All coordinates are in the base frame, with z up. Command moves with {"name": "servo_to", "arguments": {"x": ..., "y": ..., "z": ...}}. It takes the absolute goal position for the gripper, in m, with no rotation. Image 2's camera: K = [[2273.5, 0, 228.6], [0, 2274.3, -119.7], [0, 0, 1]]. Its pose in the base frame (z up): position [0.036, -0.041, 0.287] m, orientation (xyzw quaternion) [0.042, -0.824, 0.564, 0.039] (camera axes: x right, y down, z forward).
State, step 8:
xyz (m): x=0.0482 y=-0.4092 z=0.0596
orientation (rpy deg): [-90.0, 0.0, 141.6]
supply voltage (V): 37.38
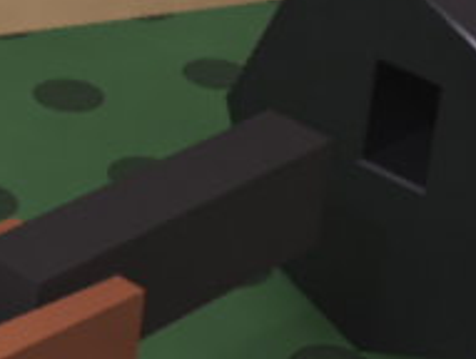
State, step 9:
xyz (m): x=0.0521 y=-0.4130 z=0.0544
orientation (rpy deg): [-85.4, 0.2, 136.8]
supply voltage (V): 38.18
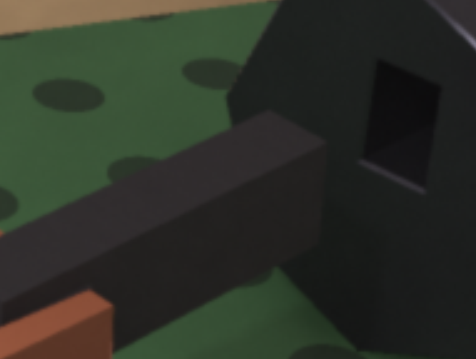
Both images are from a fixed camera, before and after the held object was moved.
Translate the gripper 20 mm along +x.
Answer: {"name": "servo_to", "arguments": {"x": 0.0721, "y": -0.4130, "z": 0.0544}}

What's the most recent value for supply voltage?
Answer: 38.18 V
